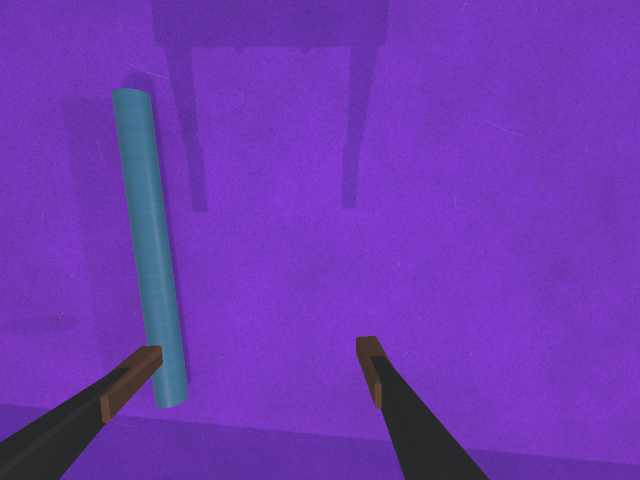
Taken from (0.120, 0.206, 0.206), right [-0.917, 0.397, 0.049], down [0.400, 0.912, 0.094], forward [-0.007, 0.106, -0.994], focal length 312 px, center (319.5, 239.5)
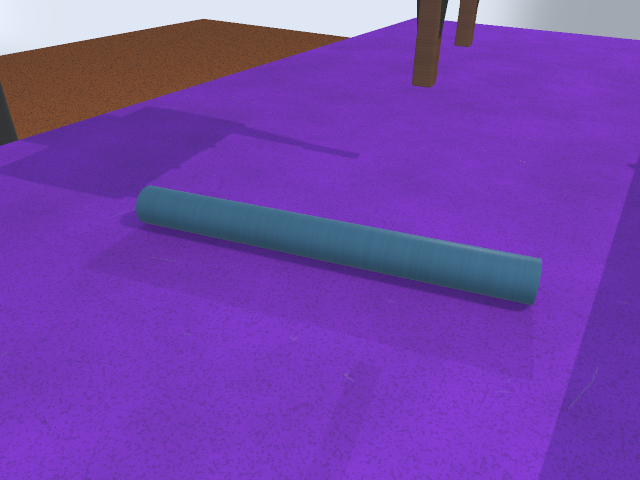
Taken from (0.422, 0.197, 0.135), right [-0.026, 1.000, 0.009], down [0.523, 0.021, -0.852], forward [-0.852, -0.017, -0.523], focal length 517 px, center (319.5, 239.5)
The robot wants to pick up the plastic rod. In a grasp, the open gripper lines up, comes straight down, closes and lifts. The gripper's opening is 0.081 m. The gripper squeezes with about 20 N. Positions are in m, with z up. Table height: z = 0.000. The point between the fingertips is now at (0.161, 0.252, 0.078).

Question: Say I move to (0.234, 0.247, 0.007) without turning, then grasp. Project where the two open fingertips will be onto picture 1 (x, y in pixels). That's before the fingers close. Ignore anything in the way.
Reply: (102, 343) and (231, 337)

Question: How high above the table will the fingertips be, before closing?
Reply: 0.007 m

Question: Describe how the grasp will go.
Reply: It's held firmly, and lifts cleanly.

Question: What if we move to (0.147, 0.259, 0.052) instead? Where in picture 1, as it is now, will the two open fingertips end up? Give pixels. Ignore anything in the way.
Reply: (216, 331) and (376, 324)

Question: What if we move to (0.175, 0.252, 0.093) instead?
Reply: (110, 388) and (329, 377)
